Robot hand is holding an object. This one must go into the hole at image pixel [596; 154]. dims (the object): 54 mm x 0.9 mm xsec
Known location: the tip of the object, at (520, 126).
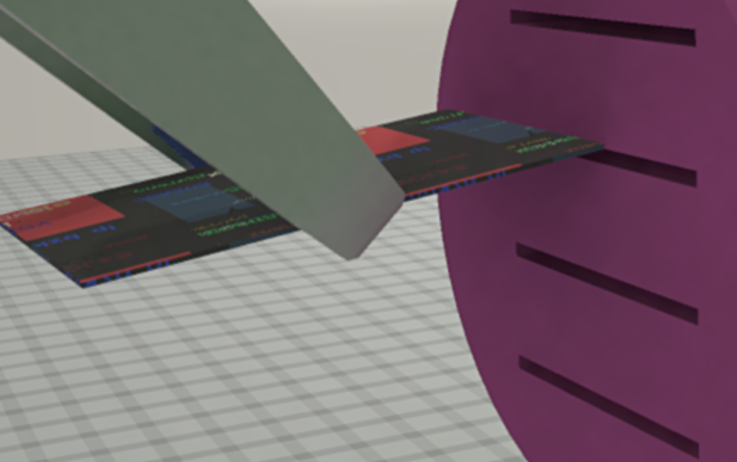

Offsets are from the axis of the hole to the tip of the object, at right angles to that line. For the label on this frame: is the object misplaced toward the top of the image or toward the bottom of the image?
Top
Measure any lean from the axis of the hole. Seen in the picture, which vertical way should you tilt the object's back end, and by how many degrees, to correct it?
Up, 7°
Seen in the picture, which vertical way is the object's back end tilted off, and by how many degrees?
Down, 7°
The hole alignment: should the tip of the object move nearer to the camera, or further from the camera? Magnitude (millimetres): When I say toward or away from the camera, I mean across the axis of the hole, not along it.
23.4 mm nearer
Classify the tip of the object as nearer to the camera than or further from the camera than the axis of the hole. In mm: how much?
23.4 mm further
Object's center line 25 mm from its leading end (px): (395, 158)
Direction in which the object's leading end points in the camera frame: [0.83, -0.21, 0.51]
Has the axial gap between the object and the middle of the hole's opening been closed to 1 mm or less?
Yes
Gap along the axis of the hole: 0.6 mm
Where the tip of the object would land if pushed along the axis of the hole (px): (523, 126)
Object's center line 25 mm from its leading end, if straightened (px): (393, 140)
